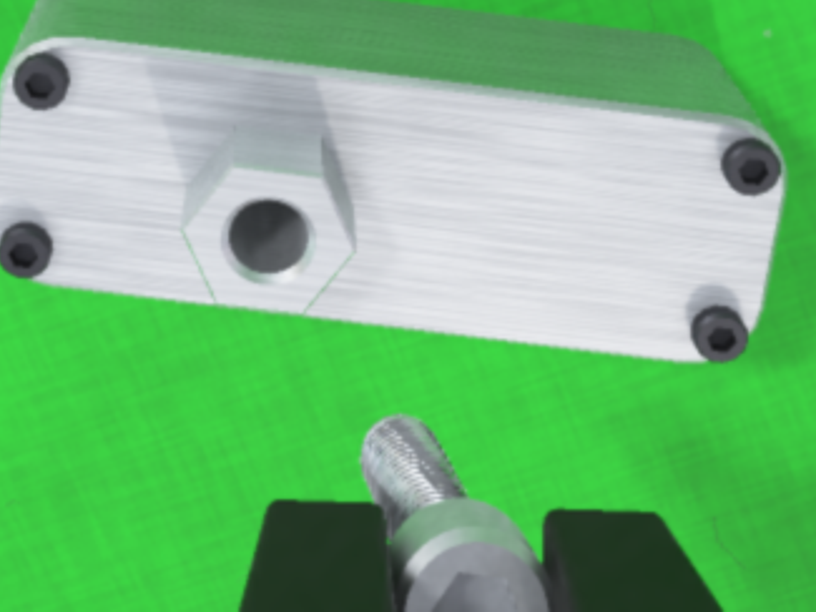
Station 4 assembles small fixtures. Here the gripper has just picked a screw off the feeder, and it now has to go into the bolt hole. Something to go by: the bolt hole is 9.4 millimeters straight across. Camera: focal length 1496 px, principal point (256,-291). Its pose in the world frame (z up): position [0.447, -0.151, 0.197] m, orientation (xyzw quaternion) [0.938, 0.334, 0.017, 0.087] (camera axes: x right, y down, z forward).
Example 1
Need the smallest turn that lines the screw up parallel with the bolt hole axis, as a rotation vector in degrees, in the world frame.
[18, 8, 0]

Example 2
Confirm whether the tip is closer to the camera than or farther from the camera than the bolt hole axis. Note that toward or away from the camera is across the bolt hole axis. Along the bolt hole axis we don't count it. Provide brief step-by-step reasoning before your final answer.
Tip at (399,455), bolt hole at (268,241)
Gap along the axis ≈ 29.9 mm
Pushed straight in, it lands at (382,285)
Its miss has a component of 47.5 px farther from the camera
Scale that way ≈ 7.88 px/mm
Offset = 47.5 / 7.88 = 6.0 mm
So: farther

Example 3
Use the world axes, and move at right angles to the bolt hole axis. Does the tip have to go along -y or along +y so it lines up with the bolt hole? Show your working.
Move right ≈ -13.1 mm, along [0.75, 0.66, 0.00]
Move farther from the camera ≈ -6.0 mm, along [0.66, -0.75, 0.00]
y: -13.1 × 0.66 + -6.0 × -0.75 = -4.1 mm
So: -y

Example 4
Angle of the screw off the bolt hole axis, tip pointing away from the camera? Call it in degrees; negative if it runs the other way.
+19

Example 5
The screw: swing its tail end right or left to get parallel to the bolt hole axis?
left

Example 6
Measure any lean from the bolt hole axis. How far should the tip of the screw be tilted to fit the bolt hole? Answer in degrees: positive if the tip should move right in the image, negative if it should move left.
+6°
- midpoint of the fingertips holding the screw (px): (463,590)
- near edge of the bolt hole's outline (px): (266,203)
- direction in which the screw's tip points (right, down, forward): [-0.06, 0.15, 0.99]
